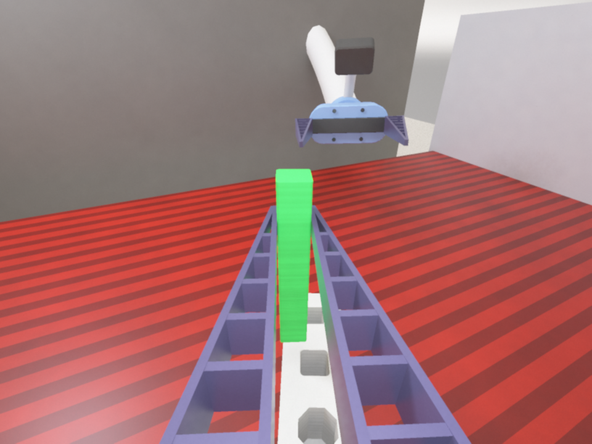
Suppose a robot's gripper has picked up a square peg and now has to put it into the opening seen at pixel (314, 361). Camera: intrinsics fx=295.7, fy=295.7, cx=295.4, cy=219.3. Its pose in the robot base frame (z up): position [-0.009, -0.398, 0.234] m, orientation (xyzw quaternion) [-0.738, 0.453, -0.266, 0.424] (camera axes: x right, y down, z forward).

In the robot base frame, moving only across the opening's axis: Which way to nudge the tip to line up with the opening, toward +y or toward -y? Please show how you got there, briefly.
Move to the right ≈ 13.5 mm, along [0.40, -0.92, 0.00]
Move further from the camera ≈ -5.5 mm, along [0.92, 0.40, 0.00]
y: 13.5 × -0.92 + -5.5 × 0.4 = -14.6 mm
Answer: -y
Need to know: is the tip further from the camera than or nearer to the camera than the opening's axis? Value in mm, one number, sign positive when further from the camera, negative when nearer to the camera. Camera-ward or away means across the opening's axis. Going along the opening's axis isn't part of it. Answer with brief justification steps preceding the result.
Tip at x=293, y=331, opening at x=314, y=361
Gap along the axis ≈ 19.8 mm
Pushed straight in, it lands at x=292, y=352
Its miss has a component of 8.0 px further from the camera
Scale that way ≈ 1.46 px/mm
Offset = 8.0 / 1.46 = 5.5 mm
Answer: 5.5
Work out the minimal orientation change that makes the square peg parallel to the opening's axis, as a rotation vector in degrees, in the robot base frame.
[0, 0, 0]
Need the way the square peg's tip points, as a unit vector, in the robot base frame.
[0.00, 0.00, -1.00]
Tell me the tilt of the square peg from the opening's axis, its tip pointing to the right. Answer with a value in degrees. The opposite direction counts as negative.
0
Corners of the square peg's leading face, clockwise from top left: x=280, y=321, x=304, y=320, x=306, y=341, x=280, y=342
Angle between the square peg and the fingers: 90°
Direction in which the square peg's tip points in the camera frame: [-0.01, 0.87, 0.50]
